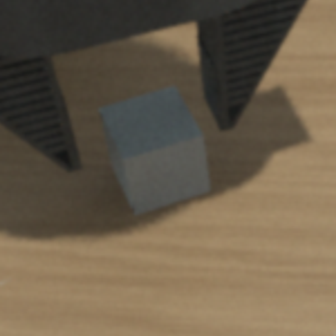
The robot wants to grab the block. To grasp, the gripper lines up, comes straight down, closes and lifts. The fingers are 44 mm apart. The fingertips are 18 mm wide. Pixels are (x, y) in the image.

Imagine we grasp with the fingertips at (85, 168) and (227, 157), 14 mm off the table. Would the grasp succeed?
Yes
